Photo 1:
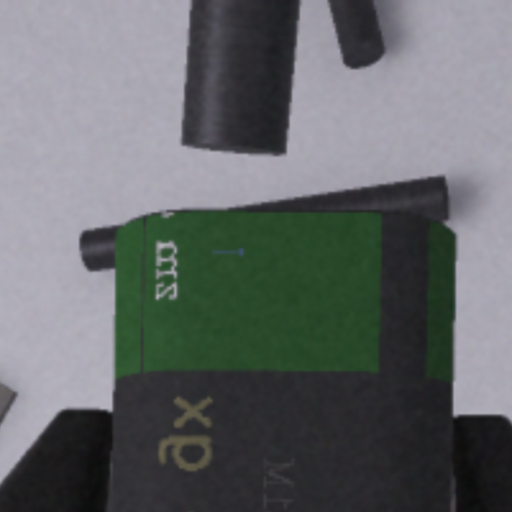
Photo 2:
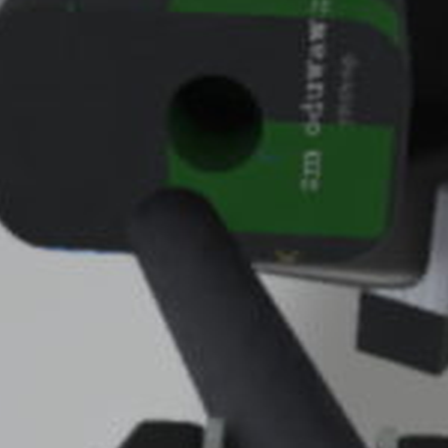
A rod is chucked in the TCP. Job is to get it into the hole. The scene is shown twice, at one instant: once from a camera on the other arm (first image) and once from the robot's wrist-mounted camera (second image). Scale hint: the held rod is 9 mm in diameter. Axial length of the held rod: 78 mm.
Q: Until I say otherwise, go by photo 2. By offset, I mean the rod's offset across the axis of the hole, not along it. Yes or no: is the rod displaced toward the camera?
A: No

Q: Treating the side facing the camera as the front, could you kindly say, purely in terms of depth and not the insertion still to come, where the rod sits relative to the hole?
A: Behind it

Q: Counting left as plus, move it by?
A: -1.3 mm

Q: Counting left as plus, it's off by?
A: 1.3 mm

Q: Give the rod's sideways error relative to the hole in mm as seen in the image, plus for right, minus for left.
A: -1.3 mm

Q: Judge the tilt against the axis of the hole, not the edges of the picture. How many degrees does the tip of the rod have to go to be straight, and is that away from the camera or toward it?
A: 8°, toward the camera

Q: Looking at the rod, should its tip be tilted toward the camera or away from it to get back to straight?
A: toward

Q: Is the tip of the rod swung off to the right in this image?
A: No.

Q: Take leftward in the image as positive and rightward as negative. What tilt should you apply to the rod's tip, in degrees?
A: -14°
